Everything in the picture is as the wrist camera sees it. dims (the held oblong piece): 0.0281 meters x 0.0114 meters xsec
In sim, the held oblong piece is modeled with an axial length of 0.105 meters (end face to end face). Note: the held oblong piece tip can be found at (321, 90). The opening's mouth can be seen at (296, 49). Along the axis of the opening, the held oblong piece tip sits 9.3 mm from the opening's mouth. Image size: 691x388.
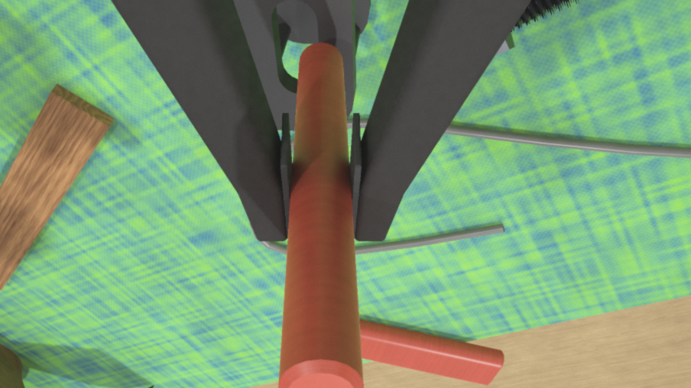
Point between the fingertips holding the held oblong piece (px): (321, 217)
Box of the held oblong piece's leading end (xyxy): [303, 45, 338, 132]
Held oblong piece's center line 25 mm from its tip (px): (321, 138)
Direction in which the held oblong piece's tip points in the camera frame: [0.00, -0.61, 0.79]
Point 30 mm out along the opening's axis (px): (276, 116)
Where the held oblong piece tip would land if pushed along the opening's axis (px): (325, 71)

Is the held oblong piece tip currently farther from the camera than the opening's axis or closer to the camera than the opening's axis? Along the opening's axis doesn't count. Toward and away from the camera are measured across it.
Farther

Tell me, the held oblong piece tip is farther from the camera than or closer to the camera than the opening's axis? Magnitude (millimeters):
4.2 mm farther

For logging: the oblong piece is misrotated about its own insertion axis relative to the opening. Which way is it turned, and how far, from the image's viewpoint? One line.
clockwise 3 degrees

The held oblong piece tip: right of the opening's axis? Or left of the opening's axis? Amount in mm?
9.1 mm right

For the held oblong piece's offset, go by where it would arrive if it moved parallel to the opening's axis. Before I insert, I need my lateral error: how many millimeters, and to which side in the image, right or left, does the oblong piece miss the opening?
9.1 mm, right

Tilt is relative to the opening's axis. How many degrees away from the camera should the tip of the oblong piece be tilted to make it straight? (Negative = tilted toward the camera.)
-10°

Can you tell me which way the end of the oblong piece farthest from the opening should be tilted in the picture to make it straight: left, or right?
Left

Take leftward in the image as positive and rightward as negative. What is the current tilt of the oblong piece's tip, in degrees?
6°
